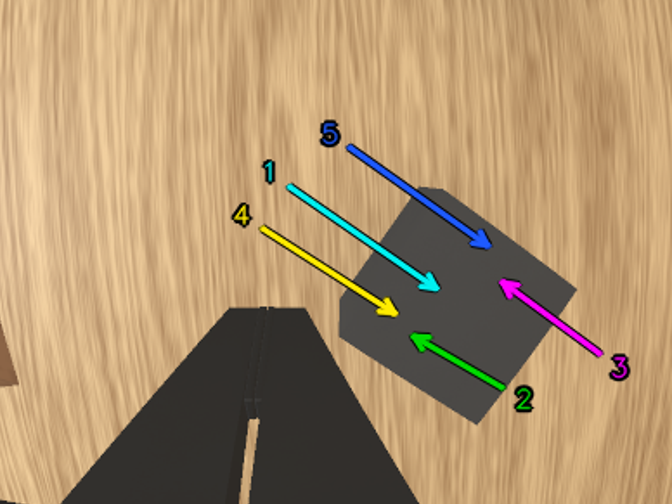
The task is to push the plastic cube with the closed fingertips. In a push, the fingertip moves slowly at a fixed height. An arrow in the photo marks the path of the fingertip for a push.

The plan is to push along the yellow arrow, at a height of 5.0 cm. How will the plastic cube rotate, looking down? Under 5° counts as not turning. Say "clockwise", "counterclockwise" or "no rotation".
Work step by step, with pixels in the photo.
The push goes from (262, 228) to (394, 313).
In the photo, it goes mostly right.
The center of mass is at (446, 295). Projected to the push's height, it's at (458, 308).
The push's line passes below the center of mass.
Pushing right, below the center of mass, turns it counterclockwise.
Answer: counterclockwise
